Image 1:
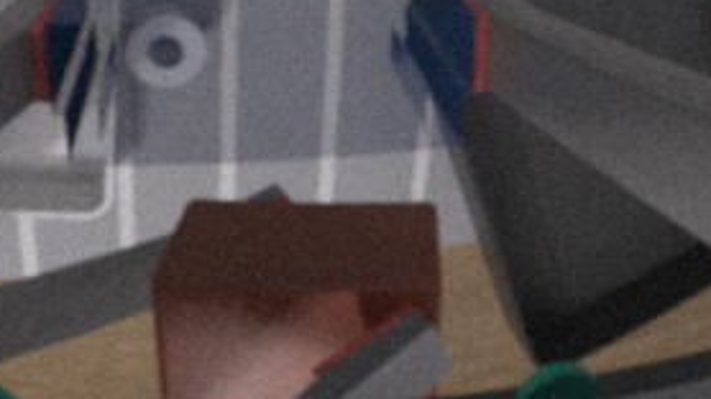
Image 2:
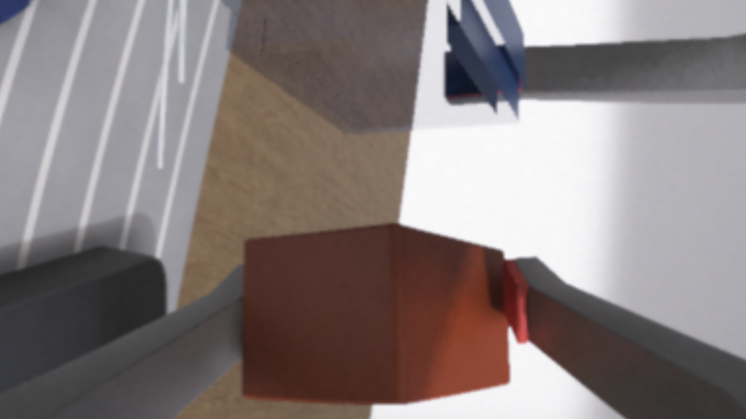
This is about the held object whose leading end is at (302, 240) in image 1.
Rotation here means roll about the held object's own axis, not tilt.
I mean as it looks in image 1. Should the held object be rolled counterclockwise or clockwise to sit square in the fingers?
Counterclockwise

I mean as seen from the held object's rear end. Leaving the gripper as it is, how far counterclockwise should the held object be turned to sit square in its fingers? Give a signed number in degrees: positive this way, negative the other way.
-30
